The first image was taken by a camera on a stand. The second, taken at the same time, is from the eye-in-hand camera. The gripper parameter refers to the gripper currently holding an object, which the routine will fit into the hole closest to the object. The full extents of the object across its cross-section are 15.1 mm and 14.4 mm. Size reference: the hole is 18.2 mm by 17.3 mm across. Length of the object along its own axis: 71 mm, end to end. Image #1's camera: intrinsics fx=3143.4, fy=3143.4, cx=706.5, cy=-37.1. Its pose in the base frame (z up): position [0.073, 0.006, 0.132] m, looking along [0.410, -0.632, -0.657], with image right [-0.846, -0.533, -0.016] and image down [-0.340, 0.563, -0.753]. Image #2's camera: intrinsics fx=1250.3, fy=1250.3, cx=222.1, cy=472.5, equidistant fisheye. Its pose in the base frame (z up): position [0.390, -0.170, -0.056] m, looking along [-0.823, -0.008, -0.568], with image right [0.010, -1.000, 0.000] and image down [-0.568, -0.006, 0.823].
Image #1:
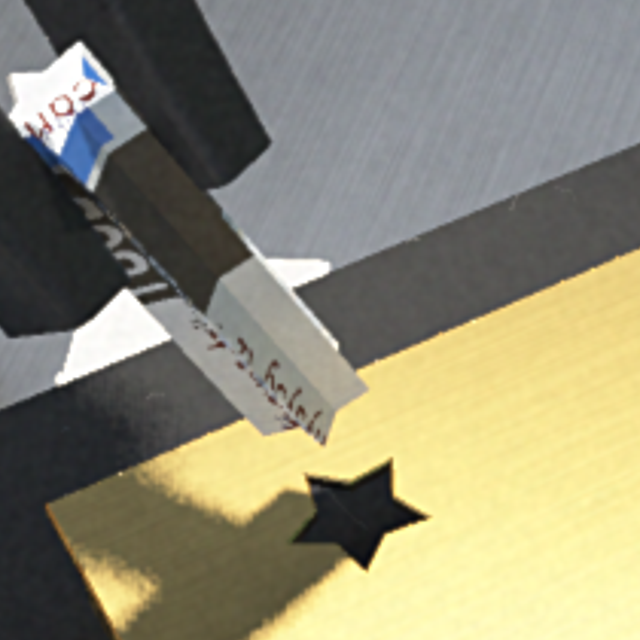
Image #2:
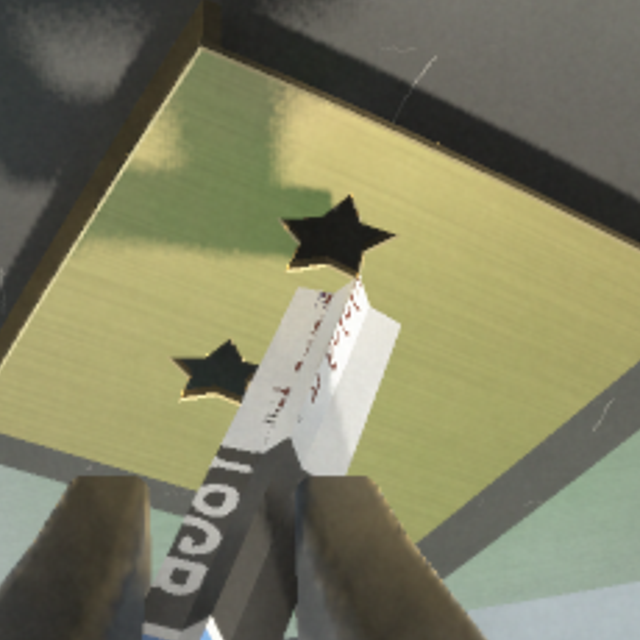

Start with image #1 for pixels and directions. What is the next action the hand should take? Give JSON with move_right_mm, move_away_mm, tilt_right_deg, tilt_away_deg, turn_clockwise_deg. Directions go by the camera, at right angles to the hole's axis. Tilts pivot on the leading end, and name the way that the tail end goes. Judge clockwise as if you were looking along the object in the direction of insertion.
{"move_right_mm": 3.0, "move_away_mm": -3.3, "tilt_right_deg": 20, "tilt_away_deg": 7, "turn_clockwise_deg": 1}

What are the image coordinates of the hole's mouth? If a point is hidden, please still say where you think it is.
(356, 512)

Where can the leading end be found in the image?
(316, 401)

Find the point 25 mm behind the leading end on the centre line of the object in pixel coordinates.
(229, 303)

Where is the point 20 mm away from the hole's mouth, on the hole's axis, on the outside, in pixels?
(342, 411)

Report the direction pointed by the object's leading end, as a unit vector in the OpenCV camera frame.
[0.33, 0.58, 0.75]

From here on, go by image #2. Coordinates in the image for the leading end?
(347, 315)

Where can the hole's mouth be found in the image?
(334, 241)

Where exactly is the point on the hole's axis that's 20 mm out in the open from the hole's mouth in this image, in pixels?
(342, 341)

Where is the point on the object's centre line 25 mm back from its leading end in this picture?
(297, 430)

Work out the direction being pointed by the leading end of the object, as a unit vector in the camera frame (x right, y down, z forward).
[0.32, -0.67, 0.67]

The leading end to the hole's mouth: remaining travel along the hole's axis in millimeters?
19 mm

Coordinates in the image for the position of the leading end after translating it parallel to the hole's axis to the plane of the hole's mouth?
(338, 220)

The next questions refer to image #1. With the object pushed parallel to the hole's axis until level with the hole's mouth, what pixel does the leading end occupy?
(330, 496)

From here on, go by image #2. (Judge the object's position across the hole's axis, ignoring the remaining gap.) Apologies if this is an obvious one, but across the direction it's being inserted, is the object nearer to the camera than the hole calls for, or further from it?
nearer

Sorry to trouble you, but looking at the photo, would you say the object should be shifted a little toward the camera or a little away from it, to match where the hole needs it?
away

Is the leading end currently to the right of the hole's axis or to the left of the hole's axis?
Right

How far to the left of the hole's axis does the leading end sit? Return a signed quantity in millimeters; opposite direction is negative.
-1
